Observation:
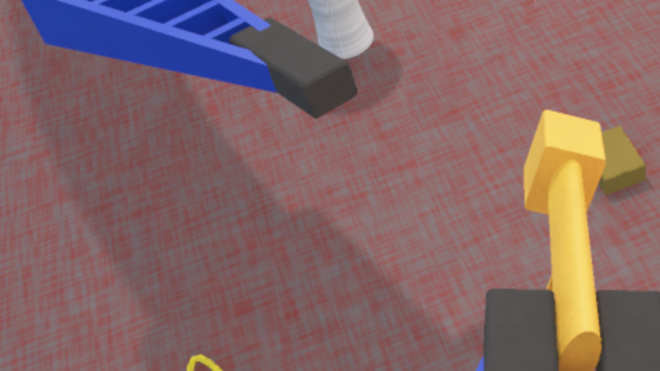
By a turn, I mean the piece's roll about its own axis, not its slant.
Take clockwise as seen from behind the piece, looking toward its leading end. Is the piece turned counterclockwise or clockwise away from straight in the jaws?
Clockwise
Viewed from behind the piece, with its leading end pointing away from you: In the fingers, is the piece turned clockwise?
Yes
